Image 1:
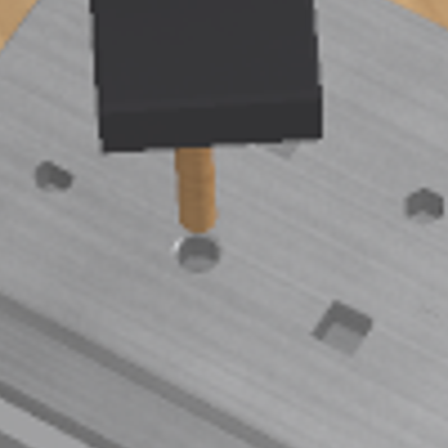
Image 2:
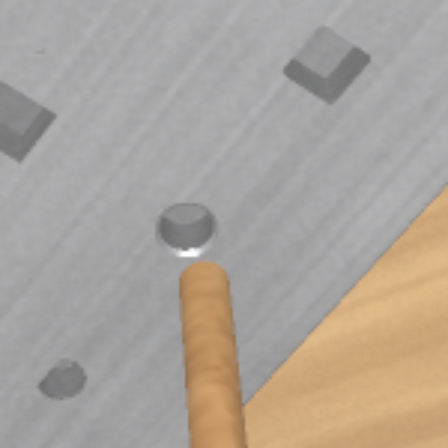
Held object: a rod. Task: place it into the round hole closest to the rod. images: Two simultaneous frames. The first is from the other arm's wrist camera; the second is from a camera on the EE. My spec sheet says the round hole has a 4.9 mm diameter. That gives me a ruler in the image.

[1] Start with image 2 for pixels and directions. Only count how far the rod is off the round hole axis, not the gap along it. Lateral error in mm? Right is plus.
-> 1.1 mm
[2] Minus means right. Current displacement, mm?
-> -1.1 mm
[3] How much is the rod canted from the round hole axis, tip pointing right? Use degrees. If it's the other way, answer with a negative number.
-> 0.0
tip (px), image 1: (197, 218)
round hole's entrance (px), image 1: (197, 251)
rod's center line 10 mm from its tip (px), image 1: (194, 169)
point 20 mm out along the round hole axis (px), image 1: (191, 155)
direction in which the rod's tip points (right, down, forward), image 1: [0.00, 0.30, 0.95]
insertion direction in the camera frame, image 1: [0.00, 0.30, 0.95]
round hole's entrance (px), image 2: (186, 230)
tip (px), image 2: (203, 280)
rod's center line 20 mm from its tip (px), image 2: (216, 420)
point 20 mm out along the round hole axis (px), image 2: (196, 357)
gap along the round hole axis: 8.8 mm
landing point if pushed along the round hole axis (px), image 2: (199, 227)
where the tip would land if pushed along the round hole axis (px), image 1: (200, 259)
